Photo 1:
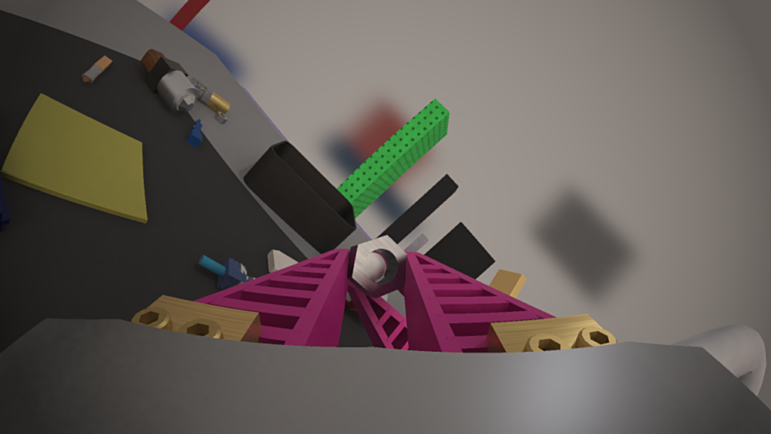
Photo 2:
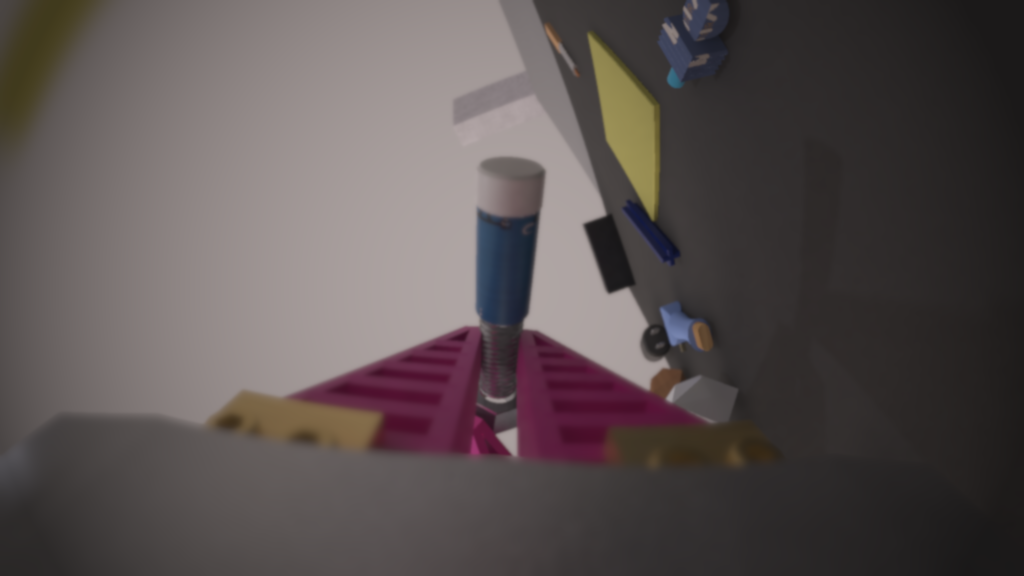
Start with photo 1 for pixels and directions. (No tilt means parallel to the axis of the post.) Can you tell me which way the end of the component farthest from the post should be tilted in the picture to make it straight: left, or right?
Left
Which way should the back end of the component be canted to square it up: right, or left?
It should be canted left.
